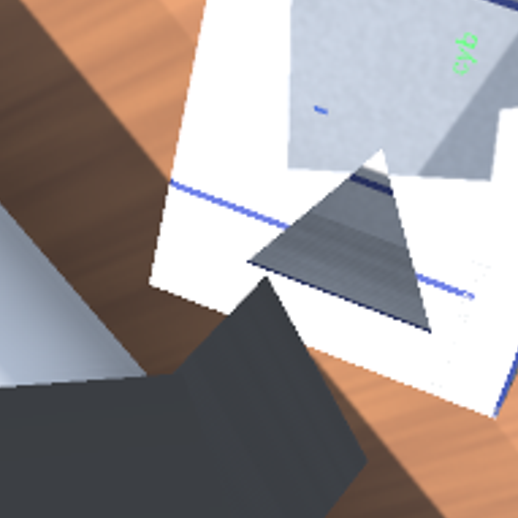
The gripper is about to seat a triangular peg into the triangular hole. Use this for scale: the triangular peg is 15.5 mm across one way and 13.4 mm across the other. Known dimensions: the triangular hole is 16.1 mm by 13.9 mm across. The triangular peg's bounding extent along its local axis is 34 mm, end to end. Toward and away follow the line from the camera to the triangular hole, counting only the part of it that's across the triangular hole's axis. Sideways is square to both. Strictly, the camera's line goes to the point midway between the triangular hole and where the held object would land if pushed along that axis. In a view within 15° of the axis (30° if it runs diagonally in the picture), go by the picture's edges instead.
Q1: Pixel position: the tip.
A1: (269, 384)
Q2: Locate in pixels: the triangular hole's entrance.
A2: (351, 250)
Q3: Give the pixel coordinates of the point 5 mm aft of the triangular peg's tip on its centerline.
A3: (237, 420)
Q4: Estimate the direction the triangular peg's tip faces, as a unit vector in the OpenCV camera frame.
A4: [0.51, -0.60, 0.62]
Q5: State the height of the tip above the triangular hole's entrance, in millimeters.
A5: 18.6
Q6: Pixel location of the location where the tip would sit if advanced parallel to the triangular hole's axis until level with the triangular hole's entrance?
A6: (351, 251)
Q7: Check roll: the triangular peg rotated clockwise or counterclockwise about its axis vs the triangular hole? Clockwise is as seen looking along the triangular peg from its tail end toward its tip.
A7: Counterclockwise
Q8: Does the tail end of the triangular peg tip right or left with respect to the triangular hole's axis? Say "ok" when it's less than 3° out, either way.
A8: Left
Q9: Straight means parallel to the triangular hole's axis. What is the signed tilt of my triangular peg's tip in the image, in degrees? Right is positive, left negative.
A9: 7°
